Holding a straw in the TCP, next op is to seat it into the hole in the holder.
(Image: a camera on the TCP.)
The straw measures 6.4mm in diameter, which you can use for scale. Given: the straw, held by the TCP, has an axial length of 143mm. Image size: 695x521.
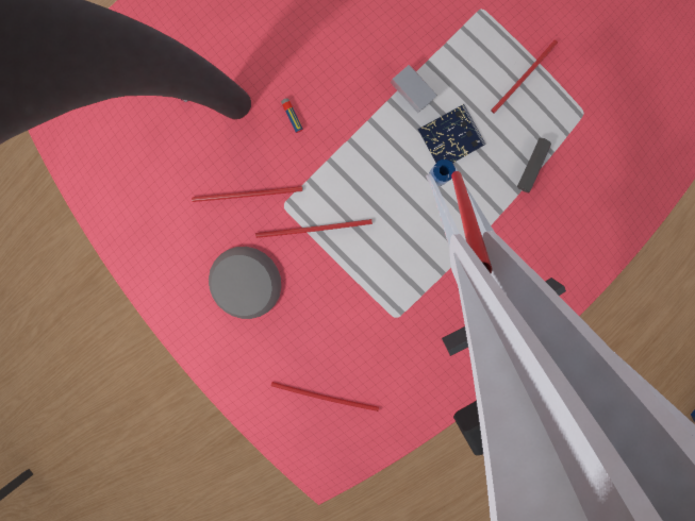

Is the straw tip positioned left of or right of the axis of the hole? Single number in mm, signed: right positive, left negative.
5.9
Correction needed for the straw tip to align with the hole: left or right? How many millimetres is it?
Left, 5.9 mm
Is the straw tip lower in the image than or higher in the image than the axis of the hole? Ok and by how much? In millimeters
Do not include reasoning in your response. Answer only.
Lower, 5.5 mm
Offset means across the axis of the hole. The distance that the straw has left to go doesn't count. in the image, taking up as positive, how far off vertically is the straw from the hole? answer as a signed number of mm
-5.5 mm
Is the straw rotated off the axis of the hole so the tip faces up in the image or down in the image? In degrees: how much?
Up, 18 degrees
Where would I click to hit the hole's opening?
(444, 170)
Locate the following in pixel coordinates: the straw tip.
(456, 176)
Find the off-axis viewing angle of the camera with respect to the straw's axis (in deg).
12 degrees
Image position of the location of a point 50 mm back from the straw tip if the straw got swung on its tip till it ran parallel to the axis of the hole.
(472, 164)
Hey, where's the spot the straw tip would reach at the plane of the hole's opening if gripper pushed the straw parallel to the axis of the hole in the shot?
(453, 178)
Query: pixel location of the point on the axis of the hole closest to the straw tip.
(447, 167)
